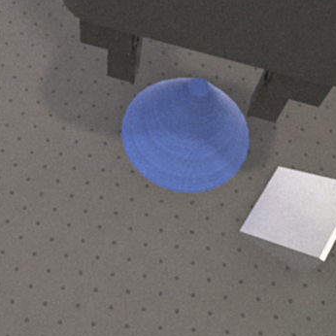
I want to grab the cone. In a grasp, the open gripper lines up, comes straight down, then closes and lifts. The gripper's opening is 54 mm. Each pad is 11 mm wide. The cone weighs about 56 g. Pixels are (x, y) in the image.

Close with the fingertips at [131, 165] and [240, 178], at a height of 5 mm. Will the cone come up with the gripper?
No
